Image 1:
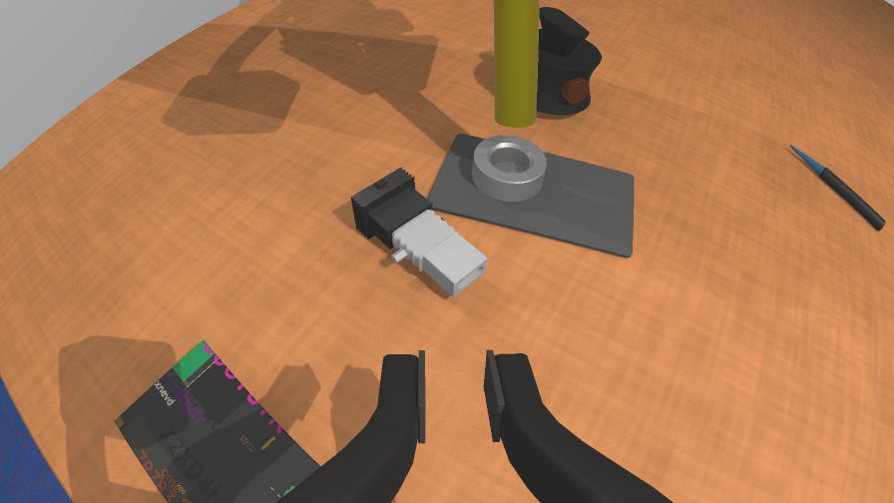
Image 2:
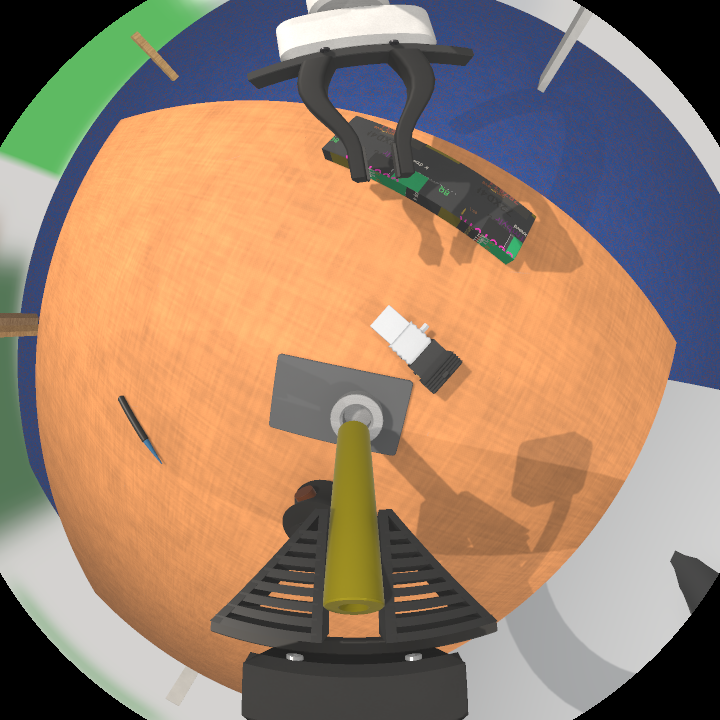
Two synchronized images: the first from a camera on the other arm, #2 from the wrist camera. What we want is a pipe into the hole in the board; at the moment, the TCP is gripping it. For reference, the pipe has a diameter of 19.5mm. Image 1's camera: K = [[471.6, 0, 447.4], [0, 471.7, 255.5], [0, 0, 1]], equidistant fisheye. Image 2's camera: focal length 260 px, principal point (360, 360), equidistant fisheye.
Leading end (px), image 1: (515, 119)
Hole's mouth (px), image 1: (510, 157)
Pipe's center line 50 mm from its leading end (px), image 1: (516, 15)
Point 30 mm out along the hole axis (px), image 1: (518, 108)
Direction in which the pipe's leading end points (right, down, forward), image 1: [0.05, 0.78, 0.62]
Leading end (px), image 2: (353, 434)
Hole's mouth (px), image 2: (356, 420)
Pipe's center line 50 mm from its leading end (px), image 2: (353, 494)
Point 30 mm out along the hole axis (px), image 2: (351, 435)
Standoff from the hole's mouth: 22.2 mm
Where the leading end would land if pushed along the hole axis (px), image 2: (357, 422)
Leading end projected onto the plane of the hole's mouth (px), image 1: (509, 154)
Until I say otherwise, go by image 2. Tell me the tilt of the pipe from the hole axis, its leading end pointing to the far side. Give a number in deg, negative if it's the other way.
-12
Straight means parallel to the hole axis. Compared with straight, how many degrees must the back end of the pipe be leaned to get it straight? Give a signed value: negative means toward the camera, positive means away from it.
-12°
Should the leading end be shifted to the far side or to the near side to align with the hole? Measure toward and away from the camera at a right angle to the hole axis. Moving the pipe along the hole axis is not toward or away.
Near side
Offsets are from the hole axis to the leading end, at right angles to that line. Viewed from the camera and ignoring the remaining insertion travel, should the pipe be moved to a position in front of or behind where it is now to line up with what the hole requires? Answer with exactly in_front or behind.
in_front
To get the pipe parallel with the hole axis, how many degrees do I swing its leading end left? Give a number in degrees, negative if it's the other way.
-9
